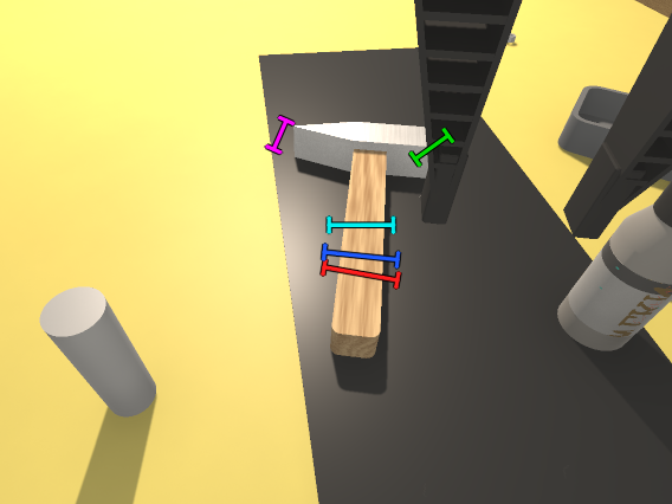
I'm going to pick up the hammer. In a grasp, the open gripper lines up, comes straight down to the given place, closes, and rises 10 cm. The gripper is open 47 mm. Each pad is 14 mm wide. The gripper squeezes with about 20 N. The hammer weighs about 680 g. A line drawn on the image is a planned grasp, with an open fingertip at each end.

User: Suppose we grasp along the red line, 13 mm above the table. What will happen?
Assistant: It swings in the fingers, since they grip too far from its center of mass.
